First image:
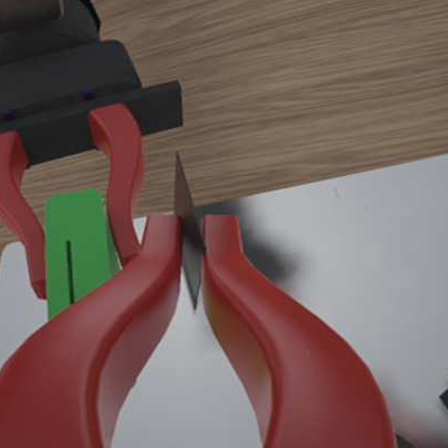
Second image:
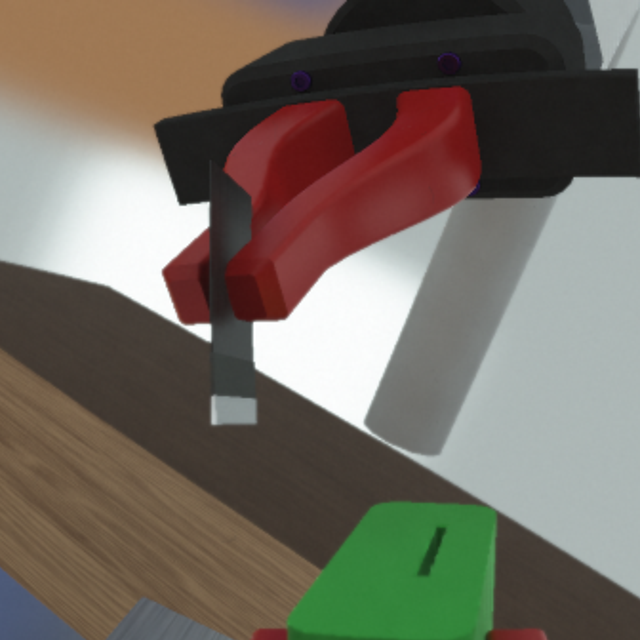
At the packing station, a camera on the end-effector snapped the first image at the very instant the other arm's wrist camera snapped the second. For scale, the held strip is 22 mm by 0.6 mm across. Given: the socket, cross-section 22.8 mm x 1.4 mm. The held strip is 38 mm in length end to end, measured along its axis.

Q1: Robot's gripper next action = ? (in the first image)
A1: Swing the held strip's tail end 8° away from the camera, pivoting on its leading end. Turn it 4° clockwise, as seen from its tail end. Shift the held strip 29.7 mm left and 18.8 mm away from the camera. Then push it straight in.

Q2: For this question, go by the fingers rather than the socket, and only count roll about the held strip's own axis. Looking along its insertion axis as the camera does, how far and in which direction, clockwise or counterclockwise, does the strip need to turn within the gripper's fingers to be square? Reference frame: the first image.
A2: It needs to turn 15° clockwise in the fingers.

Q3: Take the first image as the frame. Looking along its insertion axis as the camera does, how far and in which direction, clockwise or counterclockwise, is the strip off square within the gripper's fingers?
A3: It's 15° counterclockwise off square in the fingers.
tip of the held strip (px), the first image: (183, 275)
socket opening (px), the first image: (69, 271)
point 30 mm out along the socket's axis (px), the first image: (44, 208)
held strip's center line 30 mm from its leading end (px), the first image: (188, 217)
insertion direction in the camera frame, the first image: [0.01, 0.65, 0.76]
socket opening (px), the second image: (432, 547)
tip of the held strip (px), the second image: (236, 423)
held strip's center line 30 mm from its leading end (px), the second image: (232, 228)
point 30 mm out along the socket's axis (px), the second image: (435, 313)
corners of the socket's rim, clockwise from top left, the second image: (437, 525), (446, 525), (427, 575), (415, 575)
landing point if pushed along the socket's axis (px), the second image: (239, 510)
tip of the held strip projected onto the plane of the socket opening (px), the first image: (185, 299)

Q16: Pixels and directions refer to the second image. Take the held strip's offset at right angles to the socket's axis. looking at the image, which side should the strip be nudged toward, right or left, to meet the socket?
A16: right

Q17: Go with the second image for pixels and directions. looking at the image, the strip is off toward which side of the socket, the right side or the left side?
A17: the left side
